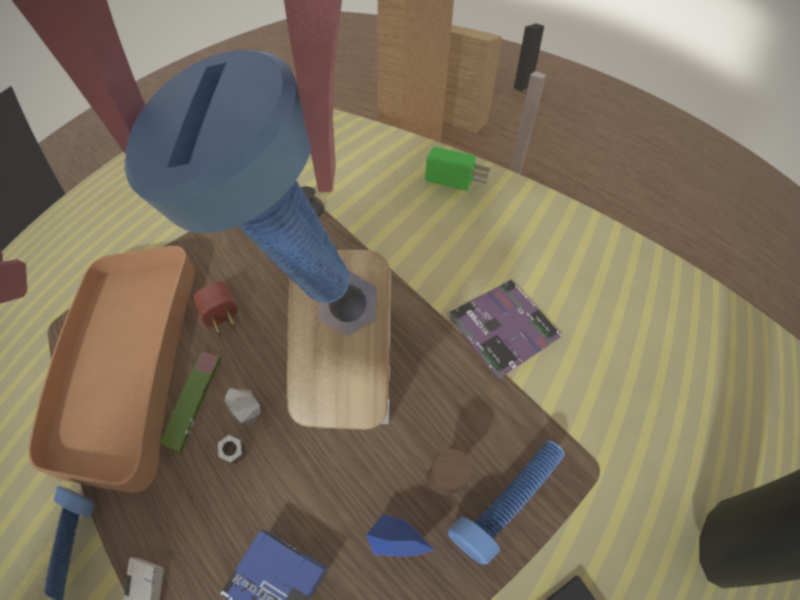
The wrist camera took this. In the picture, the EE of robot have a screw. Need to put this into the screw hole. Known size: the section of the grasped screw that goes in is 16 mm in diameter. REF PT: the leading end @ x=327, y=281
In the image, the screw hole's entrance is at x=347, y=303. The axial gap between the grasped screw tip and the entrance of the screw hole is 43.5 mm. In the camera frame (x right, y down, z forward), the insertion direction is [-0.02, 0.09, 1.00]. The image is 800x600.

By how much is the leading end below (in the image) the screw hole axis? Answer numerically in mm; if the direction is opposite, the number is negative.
-4

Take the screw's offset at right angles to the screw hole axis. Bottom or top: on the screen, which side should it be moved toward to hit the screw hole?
bottom

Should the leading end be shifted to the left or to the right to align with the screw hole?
right

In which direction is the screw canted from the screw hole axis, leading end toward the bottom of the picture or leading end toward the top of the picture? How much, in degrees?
down, 10°

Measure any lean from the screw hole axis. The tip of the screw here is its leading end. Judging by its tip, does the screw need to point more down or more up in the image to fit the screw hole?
up

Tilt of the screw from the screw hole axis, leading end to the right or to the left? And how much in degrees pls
right, 5°

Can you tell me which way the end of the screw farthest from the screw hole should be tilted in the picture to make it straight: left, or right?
Right
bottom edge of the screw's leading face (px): x=325, y=302
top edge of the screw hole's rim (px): x=347, y=284
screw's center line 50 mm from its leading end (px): x=271, y=209
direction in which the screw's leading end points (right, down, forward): [0.07, 0.26, 0.96]
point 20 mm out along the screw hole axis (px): x=341, y=298
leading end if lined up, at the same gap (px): x=332, y=292
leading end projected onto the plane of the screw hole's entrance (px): x=343, y=295
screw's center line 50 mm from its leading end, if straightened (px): x=288, y=247
